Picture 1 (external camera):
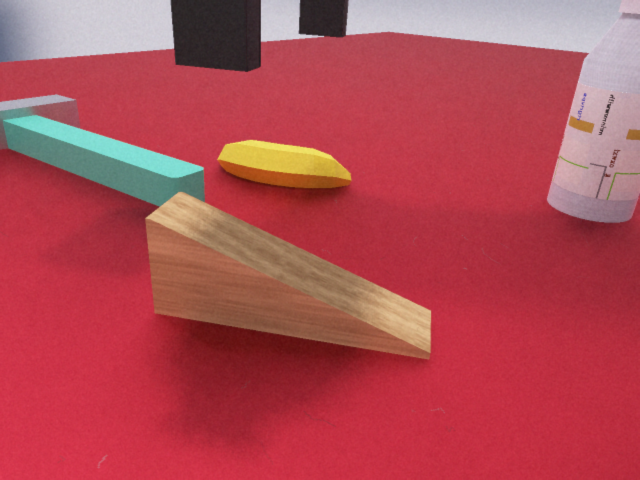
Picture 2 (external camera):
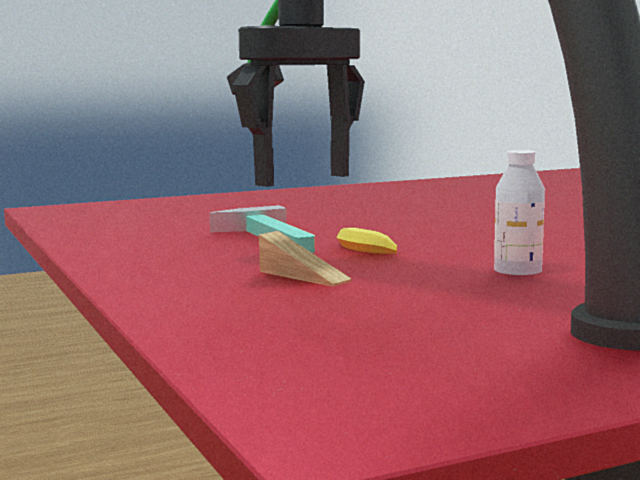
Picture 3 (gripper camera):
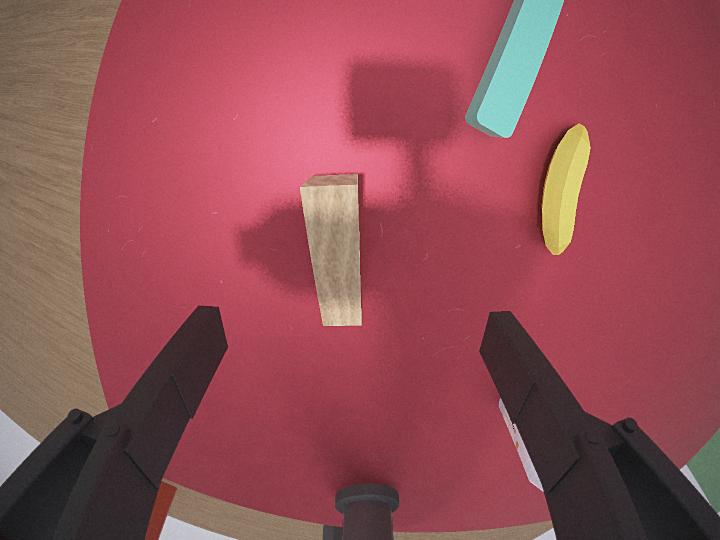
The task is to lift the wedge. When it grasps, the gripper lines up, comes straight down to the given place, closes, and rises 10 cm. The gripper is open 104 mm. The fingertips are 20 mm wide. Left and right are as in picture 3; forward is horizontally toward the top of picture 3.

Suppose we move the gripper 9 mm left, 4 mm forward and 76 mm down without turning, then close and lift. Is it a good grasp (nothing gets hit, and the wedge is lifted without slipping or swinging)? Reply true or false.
true
